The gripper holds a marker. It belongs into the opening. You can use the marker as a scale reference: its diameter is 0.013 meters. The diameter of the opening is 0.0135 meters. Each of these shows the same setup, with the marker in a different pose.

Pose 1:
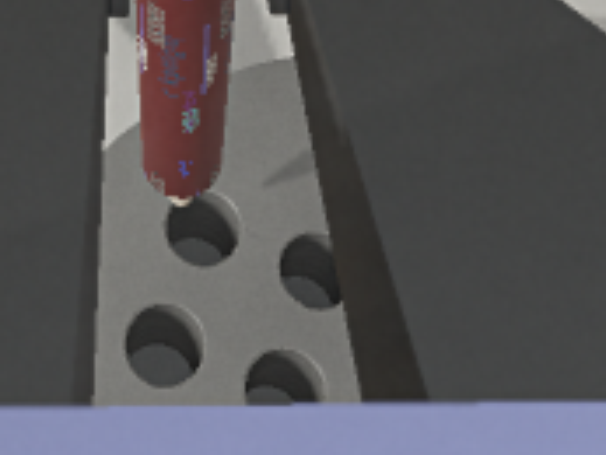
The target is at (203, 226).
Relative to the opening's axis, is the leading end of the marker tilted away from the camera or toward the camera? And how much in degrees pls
away, 1°

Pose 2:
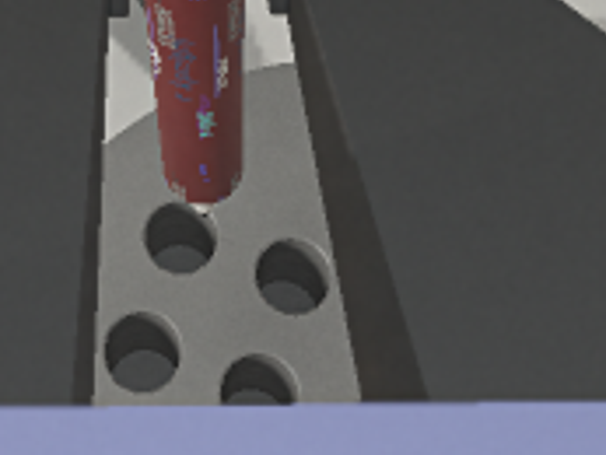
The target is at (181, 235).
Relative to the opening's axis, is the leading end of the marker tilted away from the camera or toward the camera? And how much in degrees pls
toward, 1°
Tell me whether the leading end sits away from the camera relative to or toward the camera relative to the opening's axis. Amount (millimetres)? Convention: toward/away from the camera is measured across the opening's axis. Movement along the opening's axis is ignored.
toward, 2.0 mm

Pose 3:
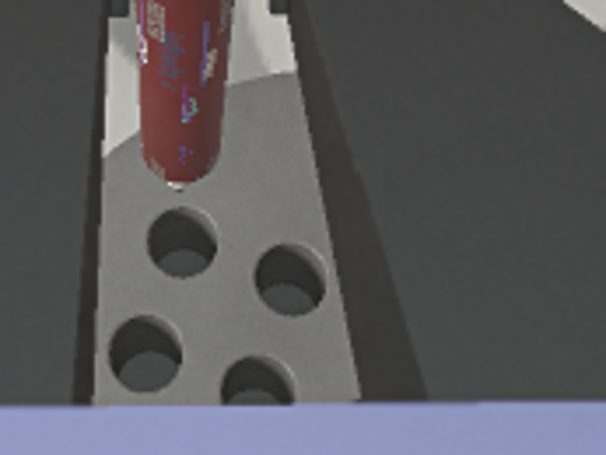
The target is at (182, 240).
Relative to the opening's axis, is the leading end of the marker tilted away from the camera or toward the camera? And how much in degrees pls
away, 2°
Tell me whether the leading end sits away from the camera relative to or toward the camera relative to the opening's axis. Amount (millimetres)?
away, 0.1 mm

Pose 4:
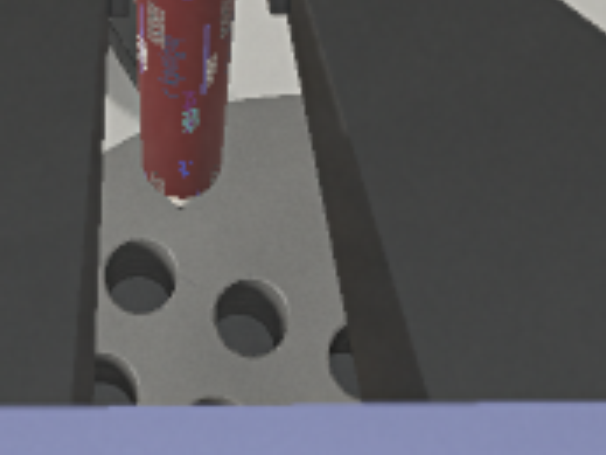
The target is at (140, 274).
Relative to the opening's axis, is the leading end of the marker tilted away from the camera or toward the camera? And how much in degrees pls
toward, 2°
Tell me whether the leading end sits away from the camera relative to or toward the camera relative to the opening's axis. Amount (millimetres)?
away, 6.5 mm

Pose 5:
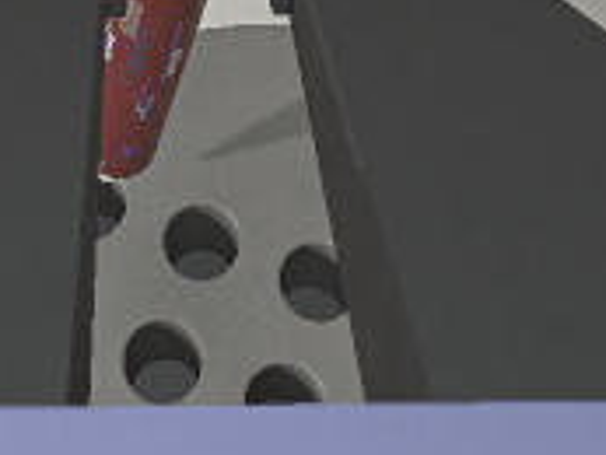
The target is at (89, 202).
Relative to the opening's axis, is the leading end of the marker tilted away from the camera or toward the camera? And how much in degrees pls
away, 4°
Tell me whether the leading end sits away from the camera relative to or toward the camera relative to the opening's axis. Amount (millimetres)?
toward, 1.0 mm

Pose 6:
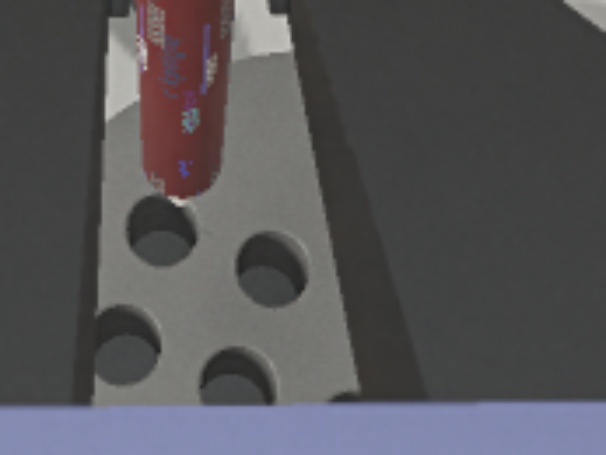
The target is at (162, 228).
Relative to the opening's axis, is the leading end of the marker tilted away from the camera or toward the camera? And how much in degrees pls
toward, 3°
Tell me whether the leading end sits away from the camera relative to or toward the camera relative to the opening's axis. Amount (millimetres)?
toward, 1.4 mm
